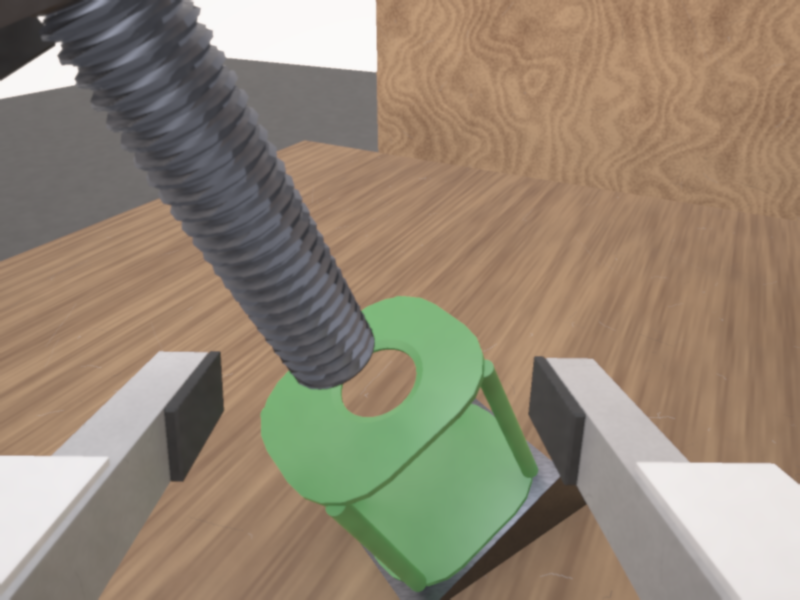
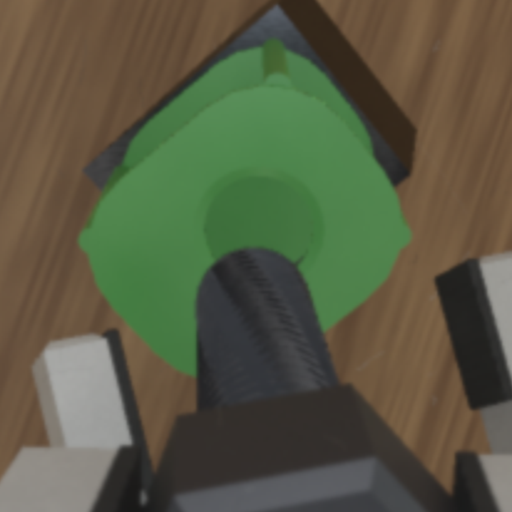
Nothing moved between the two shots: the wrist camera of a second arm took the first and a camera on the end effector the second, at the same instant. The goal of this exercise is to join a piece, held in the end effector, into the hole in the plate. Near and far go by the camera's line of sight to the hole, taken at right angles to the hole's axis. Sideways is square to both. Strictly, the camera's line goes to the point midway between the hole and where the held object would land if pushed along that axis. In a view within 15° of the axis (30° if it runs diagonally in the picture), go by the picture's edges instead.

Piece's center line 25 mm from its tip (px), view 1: (282, 272)
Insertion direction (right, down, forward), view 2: [-0.07, -0.37, 0.93]
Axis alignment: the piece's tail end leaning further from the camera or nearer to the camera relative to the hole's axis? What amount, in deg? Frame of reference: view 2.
Nearer, 1 degree
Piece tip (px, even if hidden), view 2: (253, 300)
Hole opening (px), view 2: (258, 231)
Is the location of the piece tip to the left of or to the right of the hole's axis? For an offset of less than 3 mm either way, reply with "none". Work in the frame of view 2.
none
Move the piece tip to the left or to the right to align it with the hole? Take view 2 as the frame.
Right
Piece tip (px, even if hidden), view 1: (334, 353)
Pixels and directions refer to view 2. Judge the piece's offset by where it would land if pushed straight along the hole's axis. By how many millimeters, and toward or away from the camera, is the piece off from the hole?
6.6 mm away from the camera.
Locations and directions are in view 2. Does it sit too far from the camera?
Yes.
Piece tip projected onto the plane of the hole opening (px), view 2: (253, 265)
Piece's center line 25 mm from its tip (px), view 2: (261, 352)
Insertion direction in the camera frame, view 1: [0.36, 0.65, 0.67]
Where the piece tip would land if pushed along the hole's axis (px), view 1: (370, 402)
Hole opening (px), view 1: (376, 378)
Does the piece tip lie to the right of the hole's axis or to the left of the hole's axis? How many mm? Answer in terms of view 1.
Left, 4.5 mm
